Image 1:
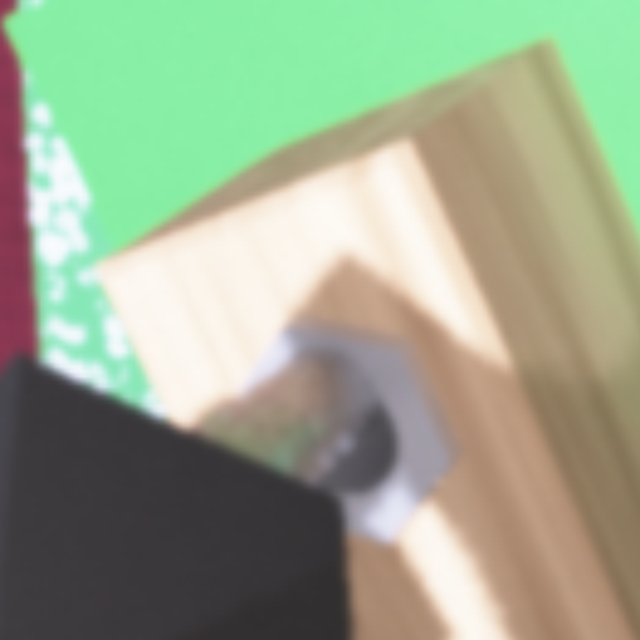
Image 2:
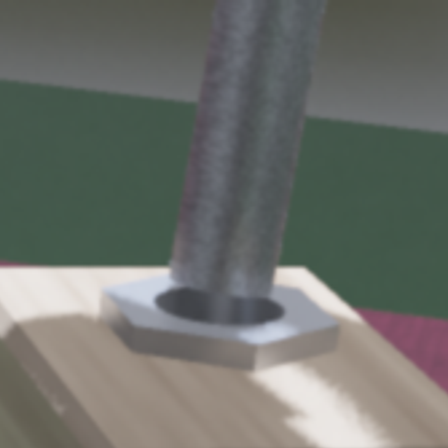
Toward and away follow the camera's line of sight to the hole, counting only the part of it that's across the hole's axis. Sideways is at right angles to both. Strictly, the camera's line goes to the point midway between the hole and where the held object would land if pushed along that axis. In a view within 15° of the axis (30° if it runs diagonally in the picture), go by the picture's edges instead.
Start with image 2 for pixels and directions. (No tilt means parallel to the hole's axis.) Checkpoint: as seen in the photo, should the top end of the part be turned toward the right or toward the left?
left
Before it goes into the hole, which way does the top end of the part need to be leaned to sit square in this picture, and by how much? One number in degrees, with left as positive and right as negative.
4.1°
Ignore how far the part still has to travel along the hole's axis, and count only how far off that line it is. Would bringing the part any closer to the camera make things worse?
No
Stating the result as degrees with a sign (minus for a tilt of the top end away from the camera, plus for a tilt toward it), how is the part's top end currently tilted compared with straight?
-6.6°
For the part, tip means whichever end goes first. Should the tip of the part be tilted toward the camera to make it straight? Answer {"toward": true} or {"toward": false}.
{"toward": false}
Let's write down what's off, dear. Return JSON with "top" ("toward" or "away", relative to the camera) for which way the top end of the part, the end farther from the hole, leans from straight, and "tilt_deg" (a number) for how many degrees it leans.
{"top": "away", "tilt_deg": 6.6}
